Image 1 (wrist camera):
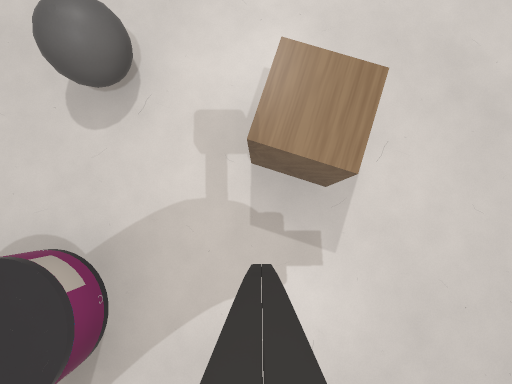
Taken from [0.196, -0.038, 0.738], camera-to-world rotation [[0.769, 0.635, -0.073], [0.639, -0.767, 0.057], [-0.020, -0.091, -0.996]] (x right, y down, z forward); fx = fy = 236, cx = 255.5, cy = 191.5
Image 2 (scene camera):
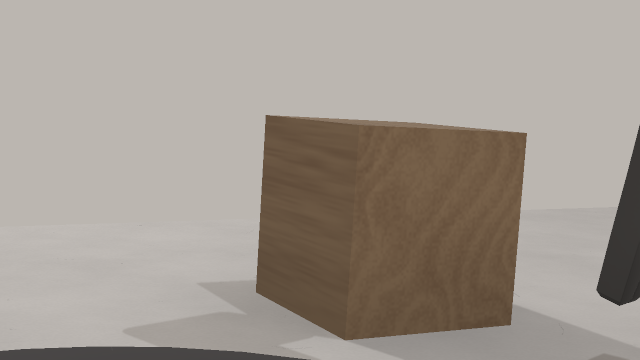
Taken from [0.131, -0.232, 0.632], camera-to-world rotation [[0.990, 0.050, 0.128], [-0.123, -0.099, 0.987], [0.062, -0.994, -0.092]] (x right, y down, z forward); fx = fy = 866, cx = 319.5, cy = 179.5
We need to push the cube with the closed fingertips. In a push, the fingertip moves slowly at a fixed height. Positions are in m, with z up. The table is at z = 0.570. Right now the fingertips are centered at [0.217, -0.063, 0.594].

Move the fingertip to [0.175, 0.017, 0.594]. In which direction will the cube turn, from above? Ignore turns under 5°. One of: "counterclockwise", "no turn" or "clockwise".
clockwise

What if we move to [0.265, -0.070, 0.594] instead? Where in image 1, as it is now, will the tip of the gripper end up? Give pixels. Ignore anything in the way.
[316, 331]

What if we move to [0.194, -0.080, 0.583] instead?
[216, 260]

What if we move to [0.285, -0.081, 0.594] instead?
[333, 371]

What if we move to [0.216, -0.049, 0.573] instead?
[271, 243]
